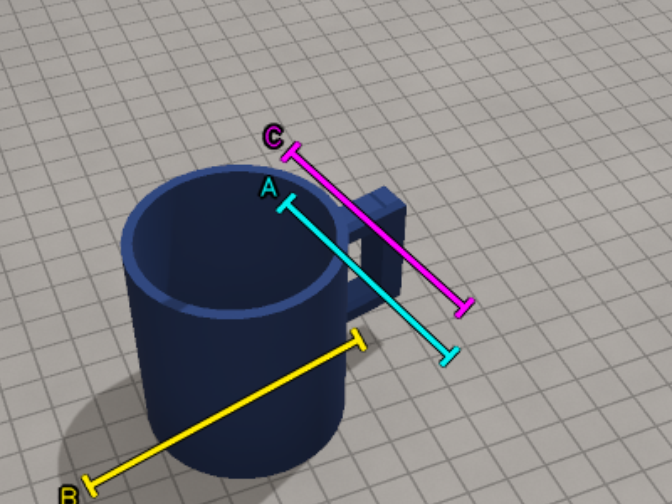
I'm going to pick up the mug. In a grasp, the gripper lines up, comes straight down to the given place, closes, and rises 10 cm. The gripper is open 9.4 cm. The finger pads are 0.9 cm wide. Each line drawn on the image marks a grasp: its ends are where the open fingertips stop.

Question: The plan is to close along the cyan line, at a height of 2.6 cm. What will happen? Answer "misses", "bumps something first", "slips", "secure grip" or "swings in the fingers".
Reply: secure grip
